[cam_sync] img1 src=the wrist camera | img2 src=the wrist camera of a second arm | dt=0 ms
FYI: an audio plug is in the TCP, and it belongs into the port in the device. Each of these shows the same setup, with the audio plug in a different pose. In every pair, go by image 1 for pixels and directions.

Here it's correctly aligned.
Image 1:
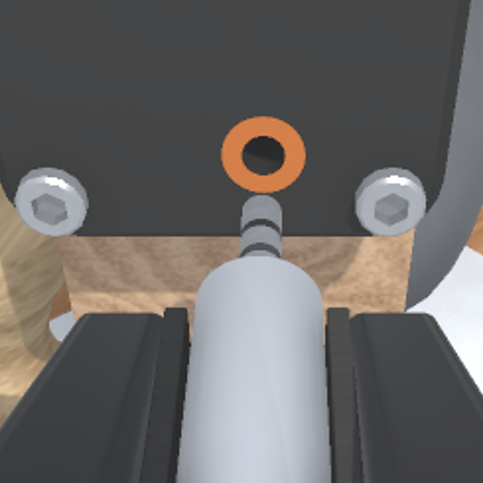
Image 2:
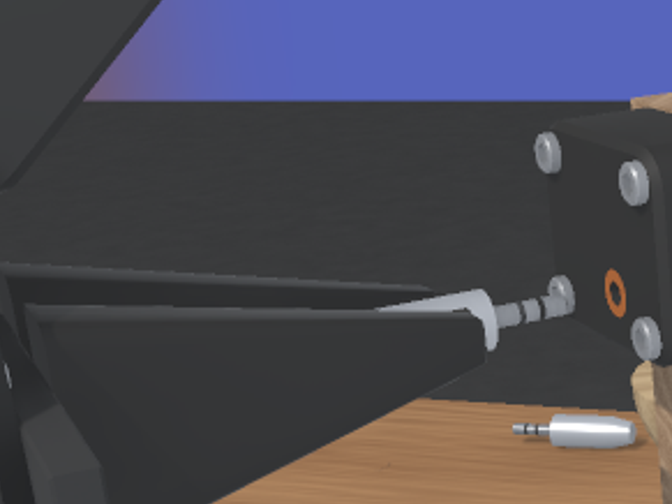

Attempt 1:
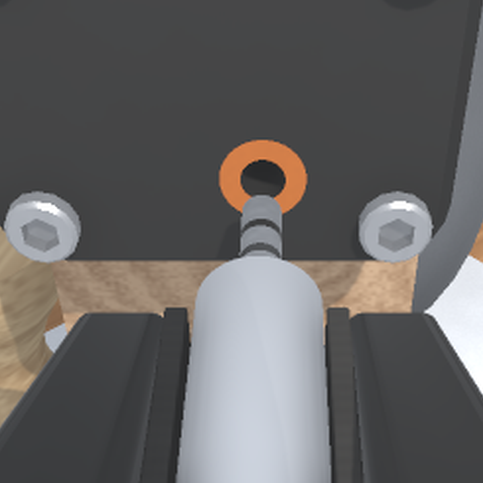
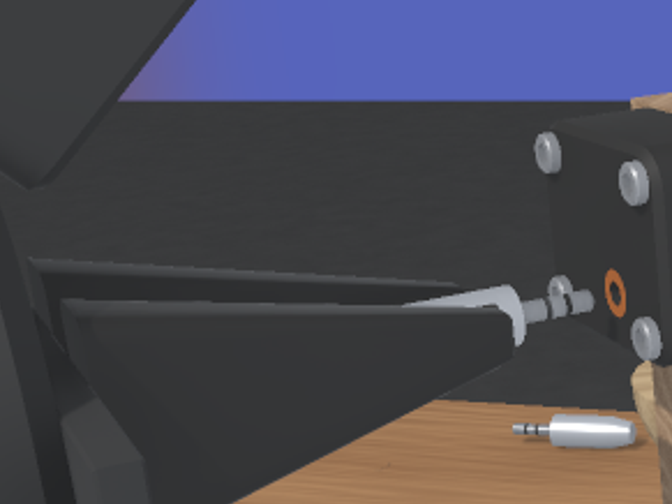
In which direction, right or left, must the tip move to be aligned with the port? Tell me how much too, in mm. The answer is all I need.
0.0 mm
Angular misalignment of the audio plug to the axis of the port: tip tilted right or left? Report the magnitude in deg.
0°
